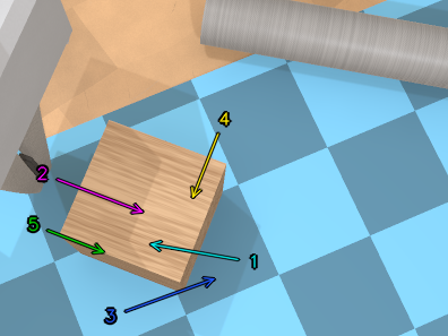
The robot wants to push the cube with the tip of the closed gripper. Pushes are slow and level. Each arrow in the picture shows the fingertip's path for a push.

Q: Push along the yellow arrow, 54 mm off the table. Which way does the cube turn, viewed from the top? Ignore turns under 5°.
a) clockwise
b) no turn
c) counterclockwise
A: a
